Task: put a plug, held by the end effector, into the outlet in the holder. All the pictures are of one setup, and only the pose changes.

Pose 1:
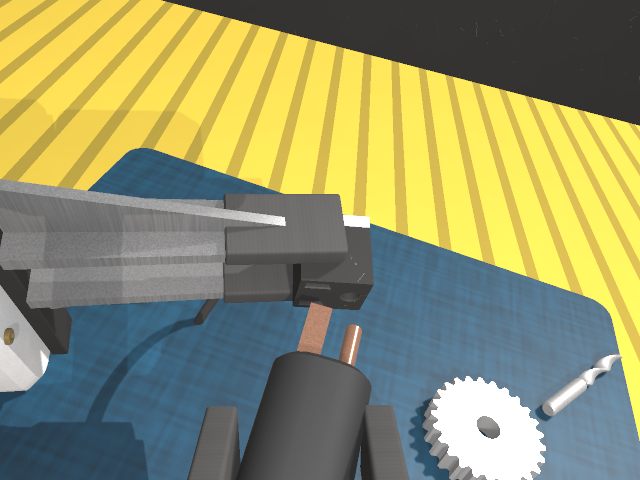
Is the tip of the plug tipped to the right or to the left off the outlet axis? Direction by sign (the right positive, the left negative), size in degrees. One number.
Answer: +14
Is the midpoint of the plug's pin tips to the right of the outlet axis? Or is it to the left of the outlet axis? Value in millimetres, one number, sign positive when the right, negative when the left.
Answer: +0.8
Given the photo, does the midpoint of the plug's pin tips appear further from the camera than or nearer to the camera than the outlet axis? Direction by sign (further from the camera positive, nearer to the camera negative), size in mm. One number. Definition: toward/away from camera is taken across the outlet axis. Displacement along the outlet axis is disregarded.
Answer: -3.9
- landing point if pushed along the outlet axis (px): (334, 290)
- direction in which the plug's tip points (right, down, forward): [0.23, -0.74, 0.63]

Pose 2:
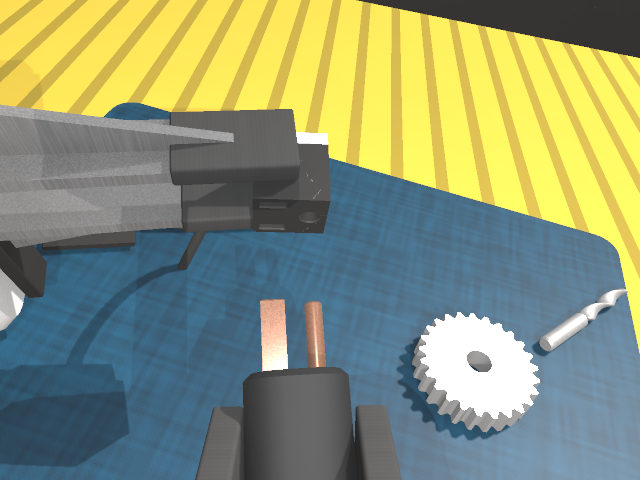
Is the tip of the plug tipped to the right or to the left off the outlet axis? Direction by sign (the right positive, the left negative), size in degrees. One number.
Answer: -3
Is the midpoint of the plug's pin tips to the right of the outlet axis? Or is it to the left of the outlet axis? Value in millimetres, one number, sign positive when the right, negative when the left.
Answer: +0.3
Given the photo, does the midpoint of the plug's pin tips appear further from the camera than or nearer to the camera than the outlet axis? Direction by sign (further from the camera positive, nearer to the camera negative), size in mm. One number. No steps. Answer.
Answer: 0.0
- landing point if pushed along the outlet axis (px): (291, 216)
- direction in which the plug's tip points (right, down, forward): [-0.07, -0.95, 0.32]

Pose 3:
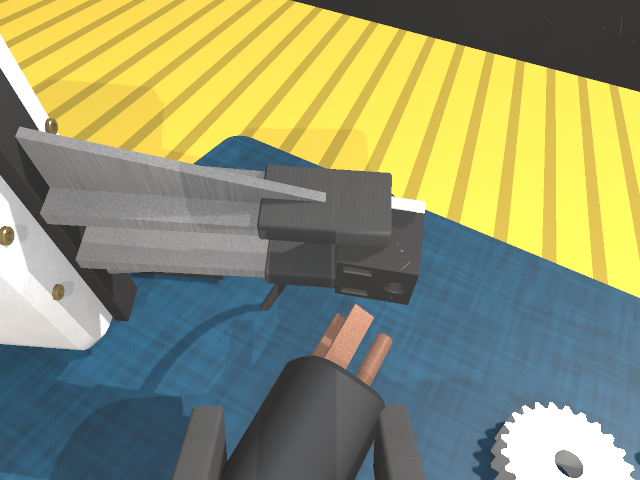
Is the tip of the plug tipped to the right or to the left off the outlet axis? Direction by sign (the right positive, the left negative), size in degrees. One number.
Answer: +19
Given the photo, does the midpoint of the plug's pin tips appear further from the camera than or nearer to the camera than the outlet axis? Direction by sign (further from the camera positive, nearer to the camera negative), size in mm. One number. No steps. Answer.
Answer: +6.5
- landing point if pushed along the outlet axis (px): (373, 294)
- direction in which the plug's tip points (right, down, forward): [0.49, -0.75, 0.45]

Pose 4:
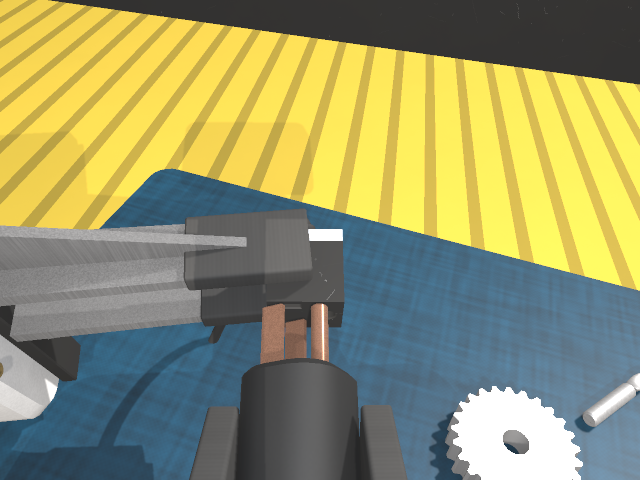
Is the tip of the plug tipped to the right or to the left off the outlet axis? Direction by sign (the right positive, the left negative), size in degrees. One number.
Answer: -1
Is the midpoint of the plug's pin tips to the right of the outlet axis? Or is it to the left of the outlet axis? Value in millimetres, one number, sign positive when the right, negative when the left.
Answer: -1.4
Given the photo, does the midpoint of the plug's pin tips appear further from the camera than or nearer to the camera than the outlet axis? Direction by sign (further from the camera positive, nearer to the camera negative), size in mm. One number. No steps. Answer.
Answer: -5.9
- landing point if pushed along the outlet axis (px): (300, 307)
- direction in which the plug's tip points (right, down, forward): [-0.01, -0.87, 0.50]

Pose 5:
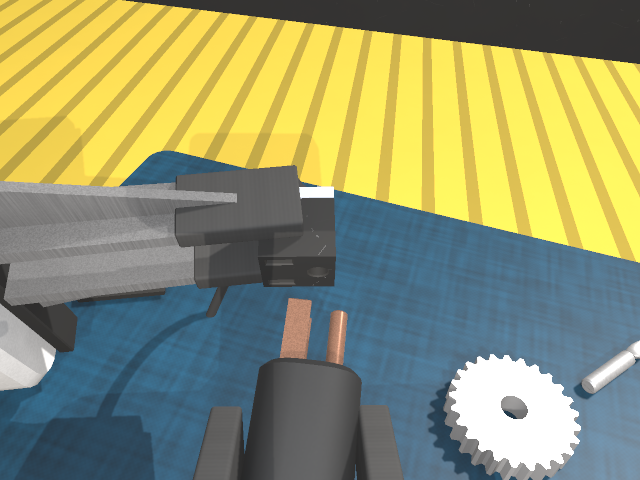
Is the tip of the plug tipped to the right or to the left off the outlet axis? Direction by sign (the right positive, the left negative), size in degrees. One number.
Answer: +7
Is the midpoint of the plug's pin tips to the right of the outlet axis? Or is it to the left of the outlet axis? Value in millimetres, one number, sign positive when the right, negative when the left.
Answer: +5.9
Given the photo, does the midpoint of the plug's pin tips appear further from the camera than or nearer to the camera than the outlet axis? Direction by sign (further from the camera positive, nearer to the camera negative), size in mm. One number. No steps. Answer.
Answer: +0.3
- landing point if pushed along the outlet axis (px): (318, 272)
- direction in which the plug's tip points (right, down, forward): [0.11, -0.86, 0.50]
